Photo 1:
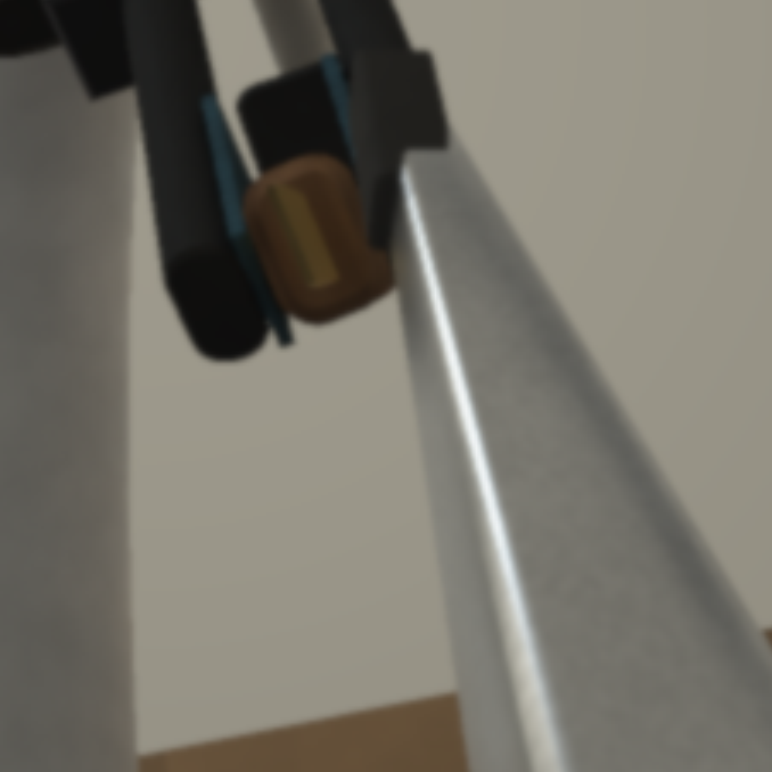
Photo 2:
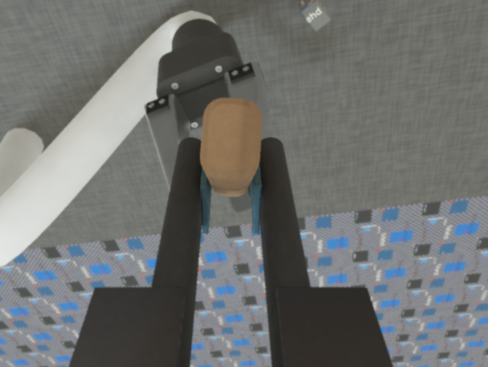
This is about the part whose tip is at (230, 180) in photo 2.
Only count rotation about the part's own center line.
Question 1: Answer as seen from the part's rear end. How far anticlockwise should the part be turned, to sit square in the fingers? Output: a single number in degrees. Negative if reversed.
4
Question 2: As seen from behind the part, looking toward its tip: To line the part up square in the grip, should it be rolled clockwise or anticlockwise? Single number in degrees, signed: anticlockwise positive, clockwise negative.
4
